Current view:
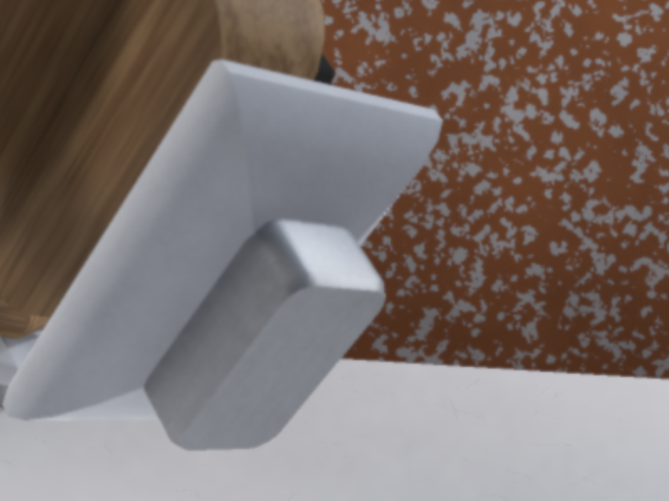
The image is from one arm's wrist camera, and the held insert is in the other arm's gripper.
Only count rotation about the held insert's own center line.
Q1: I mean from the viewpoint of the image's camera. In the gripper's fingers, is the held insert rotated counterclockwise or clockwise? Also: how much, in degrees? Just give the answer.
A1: clockwise, 15°
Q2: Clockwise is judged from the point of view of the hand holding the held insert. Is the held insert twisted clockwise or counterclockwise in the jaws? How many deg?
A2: counterclockwise, 15°
